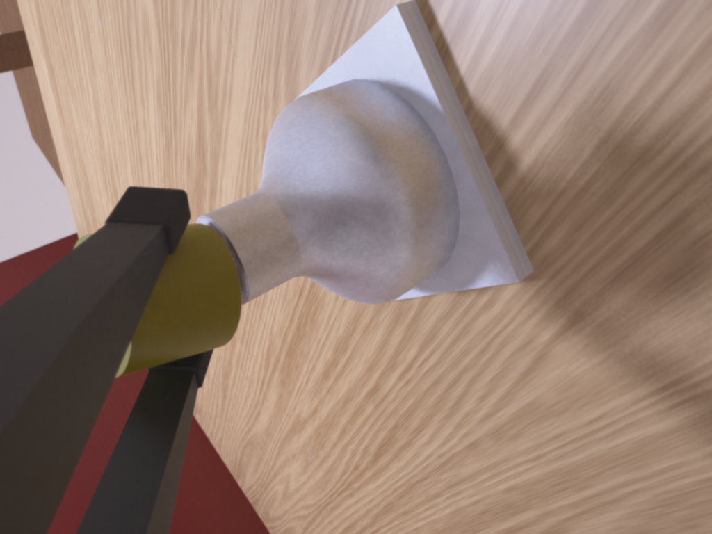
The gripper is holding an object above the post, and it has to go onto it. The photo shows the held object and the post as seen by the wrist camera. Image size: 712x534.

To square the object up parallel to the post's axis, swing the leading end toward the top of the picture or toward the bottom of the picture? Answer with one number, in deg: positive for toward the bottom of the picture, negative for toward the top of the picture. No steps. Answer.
-13.7
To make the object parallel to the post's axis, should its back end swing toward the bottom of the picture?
yes
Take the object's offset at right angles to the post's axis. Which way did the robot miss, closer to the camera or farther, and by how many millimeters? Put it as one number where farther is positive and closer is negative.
-4.3 mm
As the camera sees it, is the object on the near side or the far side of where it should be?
the near side
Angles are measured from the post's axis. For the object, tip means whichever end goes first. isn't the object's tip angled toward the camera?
no
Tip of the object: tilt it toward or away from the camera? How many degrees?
Toward, 14.2°
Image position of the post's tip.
(219, 261)
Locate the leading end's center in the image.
(205, 285)
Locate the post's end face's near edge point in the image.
(234, 254)
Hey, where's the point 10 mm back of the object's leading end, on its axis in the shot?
(170, 292)
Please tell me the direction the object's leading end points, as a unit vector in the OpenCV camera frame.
[0.69, -0.15, 0.71]
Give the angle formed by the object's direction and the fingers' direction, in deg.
48.1
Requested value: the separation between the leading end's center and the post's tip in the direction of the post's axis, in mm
8.1
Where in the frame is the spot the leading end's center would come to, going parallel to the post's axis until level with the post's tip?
(231, 272)
